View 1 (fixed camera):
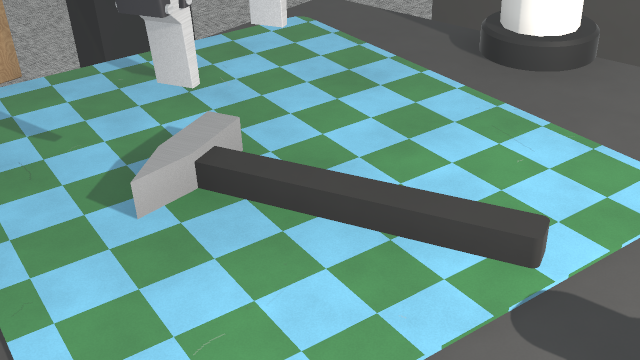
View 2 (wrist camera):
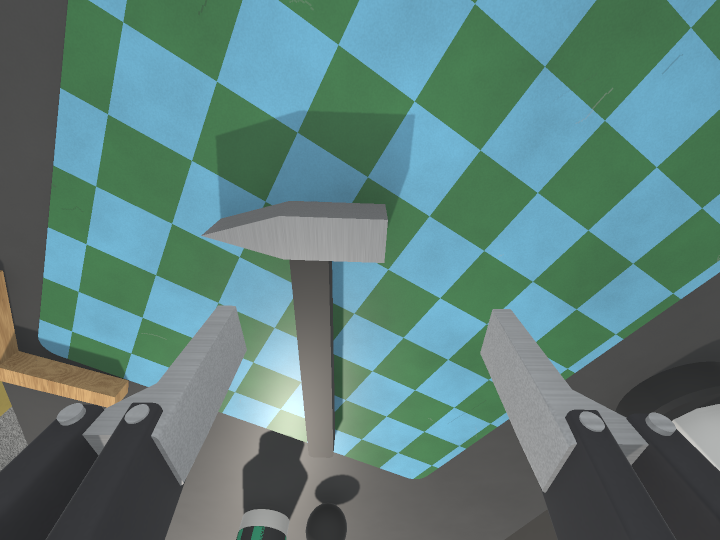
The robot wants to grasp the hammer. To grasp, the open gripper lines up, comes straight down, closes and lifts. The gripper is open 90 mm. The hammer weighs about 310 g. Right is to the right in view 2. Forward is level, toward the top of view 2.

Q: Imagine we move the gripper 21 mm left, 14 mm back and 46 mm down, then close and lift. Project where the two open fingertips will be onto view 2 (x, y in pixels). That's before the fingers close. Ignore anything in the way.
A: (238, 290) and (410, 292)

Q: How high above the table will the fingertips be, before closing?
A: 22 mm

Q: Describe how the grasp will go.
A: The fingers miss it, and close on air.
